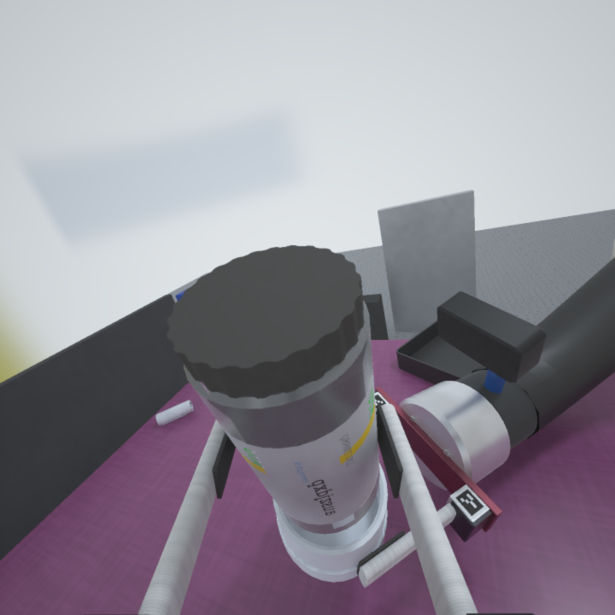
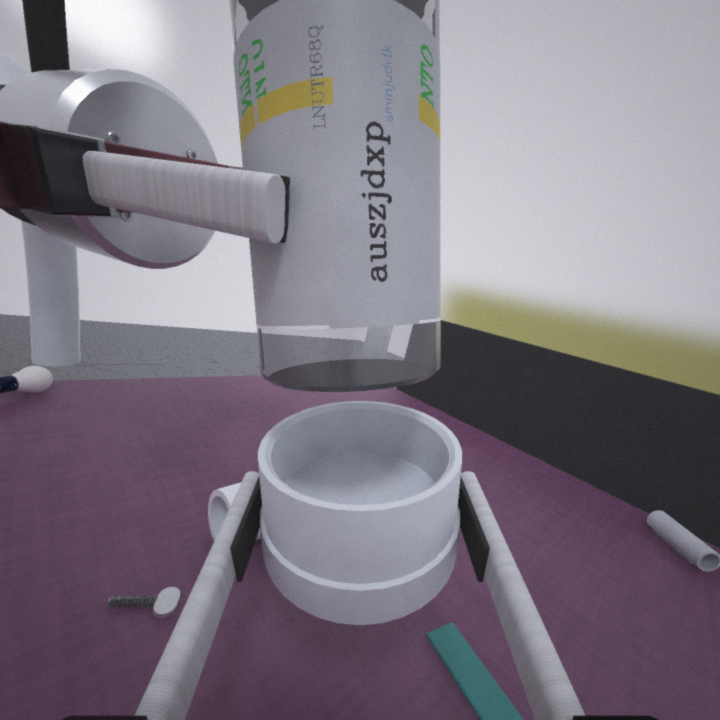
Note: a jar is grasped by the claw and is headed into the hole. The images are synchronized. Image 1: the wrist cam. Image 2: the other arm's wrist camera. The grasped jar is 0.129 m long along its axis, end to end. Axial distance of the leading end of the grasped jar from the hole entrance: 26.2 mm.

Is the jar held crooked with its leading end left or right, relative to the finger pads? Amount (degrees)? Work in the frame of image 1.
Right, 11°
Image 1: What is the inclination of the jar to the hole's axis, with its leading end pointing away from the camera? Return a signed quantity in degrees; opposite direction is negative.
5
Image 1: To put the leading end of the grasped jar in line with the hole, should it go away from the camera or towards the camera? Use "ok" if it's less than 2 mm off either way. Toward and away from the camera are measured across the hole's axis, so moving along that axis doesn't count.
Away
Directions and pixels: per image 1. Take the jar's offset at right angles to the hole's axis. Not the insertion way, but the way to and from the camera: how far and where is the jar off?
4.1 mm too close to the camera
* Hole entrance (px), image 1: (328, 482)
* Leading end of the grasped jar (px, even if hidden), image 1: (324, 468)
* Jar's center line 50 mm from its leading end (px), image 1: (309, 424)
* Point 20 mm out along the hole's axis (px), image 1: (327, 466)
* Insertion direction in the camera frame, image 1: [0.09, 0.84, 0.54]
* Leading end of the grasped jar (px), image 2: (351, 371)
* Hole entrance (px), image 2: (360, 440)
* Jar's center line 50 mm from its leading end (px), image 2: (345, 226)
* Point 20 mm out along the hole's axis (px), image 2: (360, 390)
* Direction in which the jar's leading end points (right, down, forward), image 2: [0.04, 0.99, 0.16]
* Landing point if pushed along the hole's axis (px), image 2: (351, 436)
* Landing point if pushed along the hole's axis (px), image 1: (327, 490)
